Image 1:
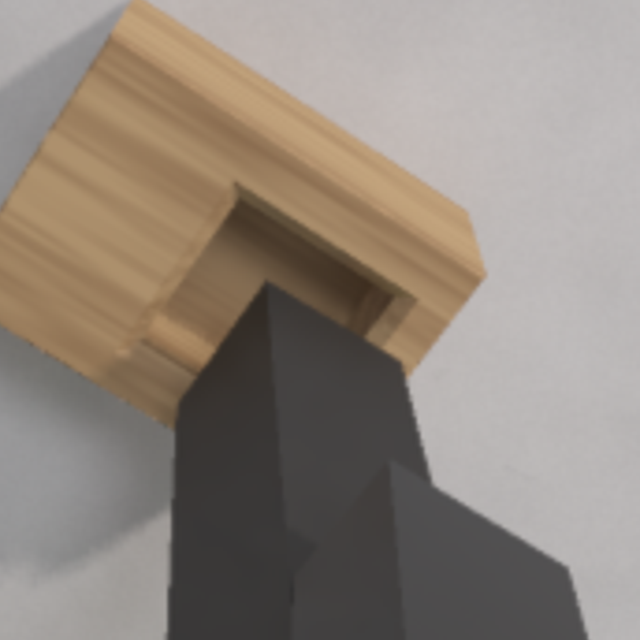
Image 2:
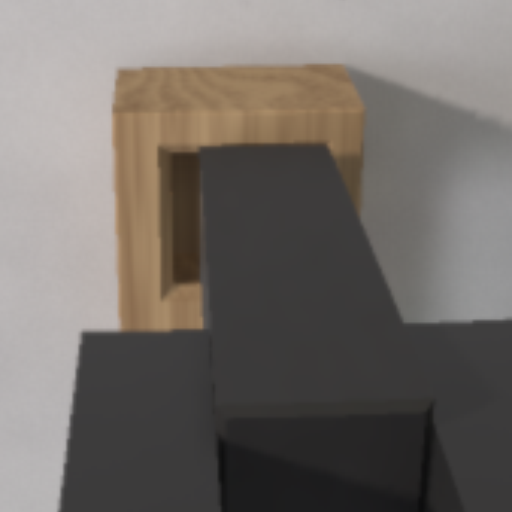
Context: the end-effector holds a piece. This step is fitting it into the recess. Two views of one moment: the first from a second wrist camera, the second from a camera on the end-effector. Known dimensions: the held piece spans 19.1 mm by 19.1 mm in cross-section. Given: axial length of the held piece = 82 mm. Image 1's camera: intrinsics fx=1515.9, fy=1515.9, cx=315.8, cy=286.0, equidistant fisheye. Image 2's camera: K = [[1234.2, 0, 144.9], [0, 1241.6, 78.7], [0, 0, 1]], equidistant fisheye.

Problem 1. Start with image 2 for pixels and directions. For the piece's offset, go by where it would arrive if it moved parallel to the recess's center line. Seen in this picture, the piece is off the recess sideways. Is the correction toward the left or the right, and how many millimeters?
Toward the left, 3.2 mm
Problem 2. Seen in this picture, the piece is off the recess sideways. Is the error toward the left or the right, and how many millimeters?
Toward the right, 3.2 mm
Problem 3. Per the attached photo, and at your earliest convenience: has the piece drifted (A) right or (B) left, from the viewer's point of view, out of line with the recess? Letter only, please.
A
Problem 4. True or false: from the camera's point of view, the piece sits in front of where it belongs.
True
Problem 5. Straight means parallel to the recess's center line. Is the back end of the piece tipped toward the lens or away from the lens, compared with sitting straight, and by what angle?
Toward the lens, 3.9°
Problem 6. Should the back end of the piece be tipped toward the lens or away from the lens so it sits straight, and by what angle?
Away from the lens, 3.9°
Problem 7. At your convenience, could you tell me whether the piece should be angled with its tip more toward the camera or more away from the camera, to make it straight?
Toward
